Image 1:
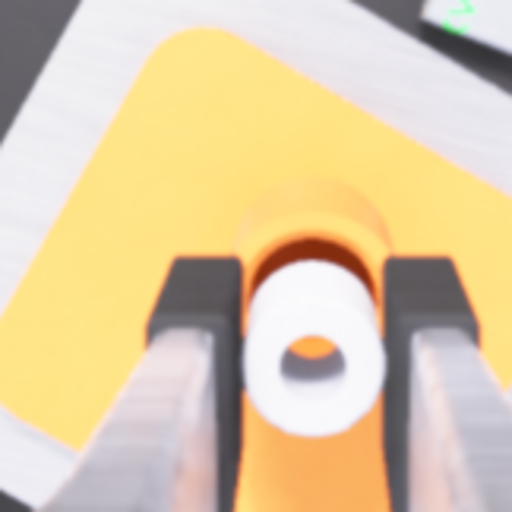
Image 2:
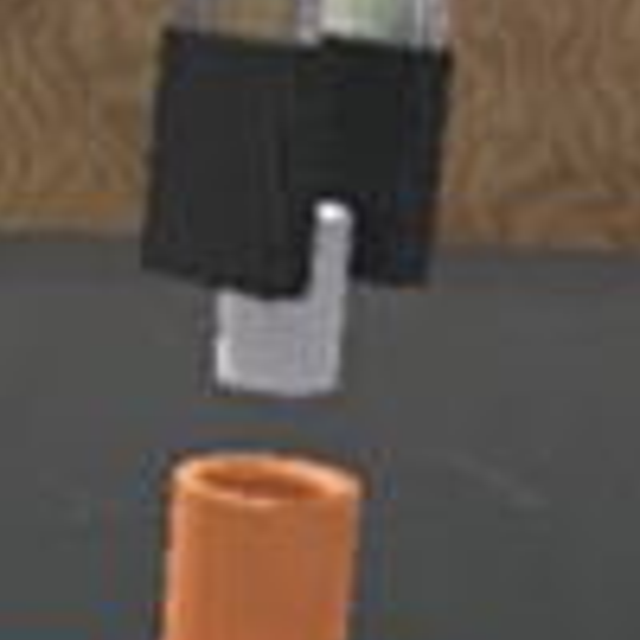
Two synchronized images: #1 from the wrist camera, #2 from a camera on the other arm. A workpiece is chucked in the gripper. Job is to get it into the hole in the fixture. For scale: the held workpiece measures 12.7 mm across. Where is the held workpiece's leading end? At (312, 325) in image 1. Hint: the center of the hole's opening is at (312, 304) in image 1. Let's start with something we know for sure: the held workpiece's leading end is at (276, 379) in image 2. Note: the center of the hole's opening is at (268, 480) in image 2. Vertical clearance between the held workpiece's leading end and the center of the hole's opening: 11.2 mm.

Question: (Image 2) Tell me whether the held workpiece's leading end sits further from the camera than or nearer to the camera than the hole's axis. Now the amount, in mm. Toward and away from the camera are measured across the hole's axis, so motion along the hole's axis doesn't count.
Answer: 0 mm

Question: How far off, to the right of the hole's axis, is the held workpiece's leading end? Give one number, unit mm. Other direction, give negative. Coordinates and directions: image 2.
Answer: 0

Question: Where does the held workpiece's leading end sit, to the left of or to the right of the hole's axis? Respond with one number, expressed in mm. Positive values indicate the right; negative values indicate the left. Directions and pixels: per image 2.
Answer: 0

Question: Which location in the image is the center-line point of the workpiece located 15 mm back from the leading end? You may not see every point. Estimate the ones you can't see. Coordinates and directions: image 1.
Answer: (312, 359)

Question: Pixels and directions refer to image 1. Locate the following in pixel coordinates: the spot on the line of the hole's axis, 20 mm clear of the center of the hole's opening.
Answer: (312, 346)

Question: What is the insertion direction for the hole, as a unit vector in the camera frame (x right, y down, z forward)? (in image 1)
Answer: [0.00, -0.16, 0.99]

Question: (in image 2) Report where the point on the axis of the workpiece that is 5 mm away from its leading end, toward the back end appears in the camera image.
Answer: (279, 333)

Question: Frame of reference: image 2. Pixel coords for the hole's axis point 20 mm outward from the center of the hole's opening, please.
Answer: (283, 297)

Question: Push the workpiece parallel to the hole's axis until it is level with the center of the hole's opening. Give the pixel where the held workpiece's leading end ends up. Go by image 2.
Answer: (267, 480)

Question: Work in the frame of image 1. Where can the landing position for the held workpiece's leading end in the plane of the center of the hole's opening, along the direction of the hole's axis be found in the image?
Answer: (312, 303)
